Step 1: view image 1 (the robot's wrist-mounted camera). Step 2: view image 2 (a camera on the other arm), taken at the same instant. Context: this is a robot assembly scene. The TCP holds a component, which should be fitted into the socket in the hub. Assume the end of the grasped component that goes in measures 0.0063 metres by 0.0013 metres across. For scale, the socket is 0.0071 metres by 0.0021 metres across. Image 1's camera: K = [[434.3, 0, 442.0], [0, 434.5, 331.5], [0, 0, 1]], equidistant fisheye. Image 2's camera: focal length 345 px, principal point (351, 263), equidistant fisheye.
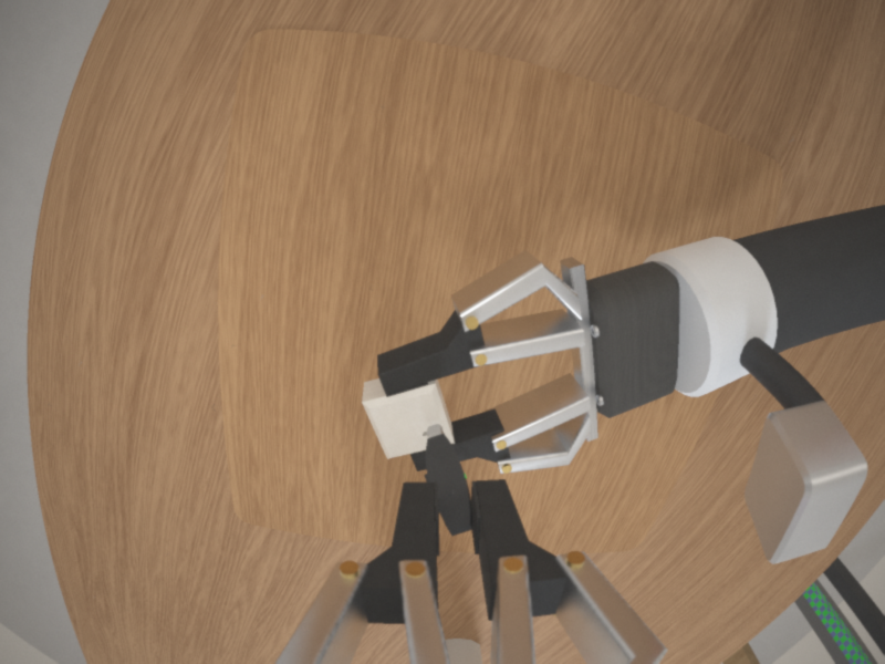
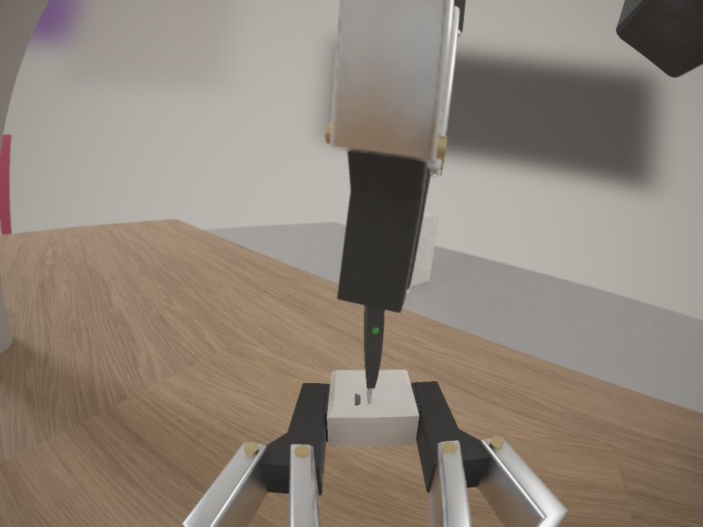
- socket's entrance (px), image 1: (430, 432)
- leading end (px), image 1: (433, 426)
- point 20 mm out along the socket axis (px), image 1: (434, 467)
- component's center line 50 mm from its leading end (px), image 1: (459, 524)
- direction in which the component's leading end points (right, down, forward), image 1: [-0.17, -0.41, 0.90]
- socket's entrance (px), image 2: (357, 399)
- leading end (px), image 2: (369, 399)
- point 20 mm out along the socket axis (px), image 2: (358, 349)
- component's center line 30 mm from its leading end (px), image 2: (373, 323)
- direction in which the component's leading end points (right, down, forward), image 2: [-0.01, 0.94, 0.34]
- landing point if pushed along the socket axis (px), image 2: (369, 402)
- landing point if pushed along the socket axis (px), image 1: (433, 424)
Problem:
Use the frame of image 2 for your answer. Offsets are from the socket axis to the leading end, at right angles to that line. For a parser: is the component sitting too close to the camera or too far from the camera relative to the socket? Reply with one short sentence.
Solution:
It is too close to the camera.
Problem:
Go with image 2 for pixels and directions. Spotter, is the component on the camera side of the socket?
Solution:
Yes
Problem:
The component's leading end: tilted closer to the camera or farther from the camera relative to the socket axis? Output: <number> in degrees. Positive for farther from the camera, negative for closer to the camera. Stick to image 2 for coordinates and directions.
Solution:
5
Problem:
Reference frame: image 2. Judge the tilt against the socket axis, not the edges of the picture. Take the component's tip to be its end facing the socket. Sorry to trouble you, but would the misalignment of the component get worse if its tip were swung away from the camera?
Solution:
Yes
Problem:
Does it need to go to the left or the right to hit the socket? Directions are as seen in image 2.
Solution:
left
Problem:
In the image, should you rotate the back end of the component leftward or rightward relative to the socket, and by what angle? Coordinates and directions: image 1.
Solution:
Leftward, 5°
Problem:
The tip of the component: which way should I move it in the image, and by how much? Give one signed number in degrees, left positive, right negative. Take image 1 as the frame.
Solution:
-5°
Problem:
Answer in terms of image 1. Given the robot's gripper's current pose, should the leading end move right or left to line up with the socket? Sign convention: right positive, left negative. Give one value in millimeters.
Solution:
-1.3
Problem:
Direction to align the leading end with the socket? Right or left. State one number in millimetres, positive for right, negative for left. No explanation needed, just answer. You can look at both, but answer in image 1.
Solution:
-1.3
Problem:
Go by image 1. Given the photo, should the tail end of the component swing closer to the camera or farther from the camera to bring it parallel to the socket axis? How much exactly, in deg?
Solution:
farther, 2°
